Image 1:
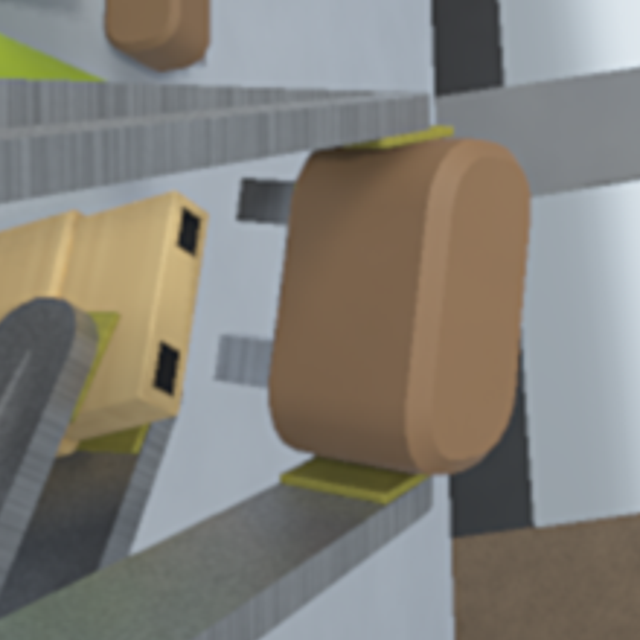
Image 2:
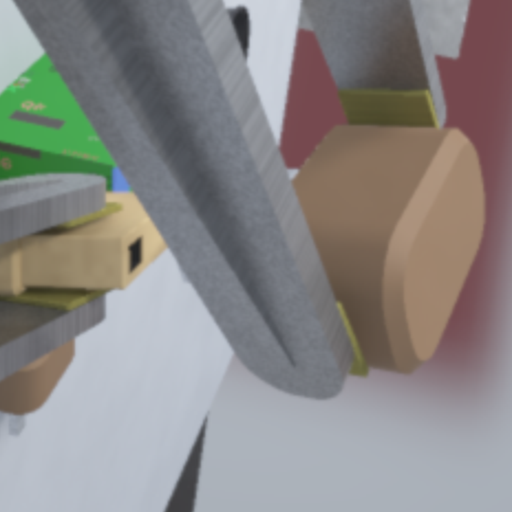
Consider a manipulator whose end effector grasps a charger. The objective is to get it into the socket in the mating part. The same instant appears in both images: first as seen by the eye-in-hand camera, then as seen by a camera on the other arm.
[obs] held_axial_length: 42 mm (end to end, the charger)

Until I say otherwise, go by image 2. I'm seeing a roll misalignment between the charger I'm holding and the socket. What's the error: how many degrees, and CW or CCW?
23° CCW

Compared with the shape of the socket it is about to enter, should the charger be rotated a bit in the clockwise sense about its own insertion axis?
Yes

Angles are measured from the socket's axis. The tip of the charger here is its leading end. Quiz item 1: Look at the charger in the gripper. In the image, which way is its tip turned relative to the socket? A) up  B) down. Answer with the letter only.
A

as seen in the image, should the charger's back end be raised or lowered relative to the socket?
it should be raised.

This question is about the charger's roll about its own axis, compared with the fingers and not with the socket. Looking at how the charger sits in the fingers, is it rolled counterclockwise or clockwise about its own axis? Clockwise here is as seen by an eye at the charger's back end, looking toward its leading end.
Clockwise

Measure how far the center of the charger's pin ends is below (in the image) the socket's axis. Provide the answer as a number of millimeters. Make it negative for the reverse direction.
-3.1

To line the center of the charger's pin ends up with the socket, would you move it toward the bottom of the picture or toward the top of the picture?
Down

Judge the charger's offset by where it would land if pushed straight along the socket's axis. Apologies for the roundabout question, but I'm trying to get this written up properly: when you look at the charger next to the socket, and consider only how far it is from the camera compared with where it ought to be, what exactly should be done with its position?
Move it farther from the camera

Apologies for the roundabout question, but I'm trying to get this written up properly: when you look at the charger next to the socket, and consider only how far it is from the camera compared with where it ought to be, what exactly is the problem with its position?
It's too close to the camera

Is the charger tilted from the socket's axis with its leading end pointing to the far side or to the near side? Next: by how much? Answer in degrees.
Far side, 20 degrees
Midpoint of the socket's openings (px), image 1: [178, 297]
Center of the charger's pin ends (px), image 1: [235, 276]
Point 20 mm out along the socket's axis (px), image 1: [297, 265]
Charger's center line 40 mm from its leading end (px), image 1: [471, 303]
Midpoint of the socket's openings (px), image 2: [155, 236]
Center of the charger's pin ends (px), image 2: [220, 220]
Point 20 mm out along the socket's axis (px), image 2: [264, 239]
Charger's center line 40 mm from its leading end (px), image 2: [436, 242]
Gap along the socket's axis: 12.4 mm
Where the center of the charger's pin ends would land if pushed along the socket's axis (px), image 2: [152, 218]
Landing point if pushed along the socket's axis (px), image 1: [160, 297]
